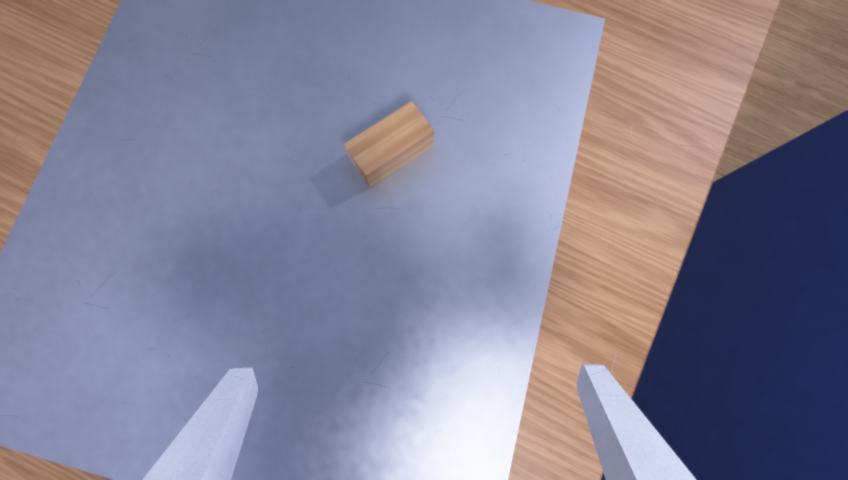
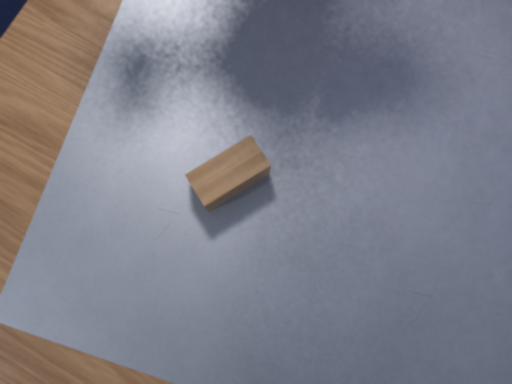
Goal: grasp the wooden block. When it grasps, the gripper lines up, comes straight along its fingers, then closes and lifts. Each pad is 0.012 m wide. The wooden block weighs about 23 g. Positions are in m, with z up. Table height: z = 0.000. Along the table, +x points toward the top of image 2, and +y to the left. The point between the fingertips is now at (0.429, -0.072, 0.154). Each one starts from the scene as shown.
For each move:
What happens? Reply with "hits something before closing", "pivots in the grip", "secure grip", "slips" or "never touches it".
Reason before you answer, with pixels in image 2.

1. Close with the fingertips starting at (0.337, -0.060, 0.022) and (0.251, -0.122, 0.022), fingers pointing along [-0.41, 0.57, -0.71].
Open fingertips: (196, 102) and (282, 218)
Their height above the table: 0.022 m
Way in: clear.
The fingers overlap it by 0.012 m from their tips.
Width at the pads: 0.026 m
Once gripped, the pads press on it head-on.
Weight: about 23 g
Center of mass: (228, 174)
The pads can hold that.
Answer: secure grip

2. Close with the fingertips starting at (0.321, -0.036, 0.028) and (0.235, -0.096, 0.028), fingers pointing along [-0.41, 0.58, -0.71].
Open fingertips: (161, 121) and (245, 242)
Their height above the table: 0.028 m
Way in: clear.
The fingers overlap it by 0.004 m from their tips.
Width at the pads: 0.026 m
Once gripped, the pads press on it about 5° from head-on.
Weight: about 23 g
Center of mass: (228, 174)
The pads can hold that.
Answer: secure grip

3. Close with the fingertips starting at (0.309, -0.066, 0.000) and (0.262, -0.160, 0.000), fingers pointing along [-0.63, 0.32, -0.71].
Open fingertips: (206, 147) and (331, 208)
Their height above the table: 0.000 m
Way in: a finger hits the table at (204, 137).
Answer: hits something before closing

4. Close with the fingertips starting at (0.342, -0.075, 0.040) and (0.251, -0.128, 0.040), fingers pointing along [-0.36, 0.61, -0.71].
Open fingertips: (215, 85) and (293, 215)
Their height above the table: 0.040 m
Way in: clear.
Between the pads: nothing. They close 0.013 m short of it.
Answer: never touches it

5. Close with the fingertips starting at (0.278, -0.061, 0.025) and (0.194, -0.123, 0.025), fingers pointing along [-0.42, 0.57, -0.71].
Open fingertips: (196, 179) and (285, 303)
Their height above the table: 0.025 m
Way in: a finger hits the wooden block at (200, 167).
Answer: hits something before closing
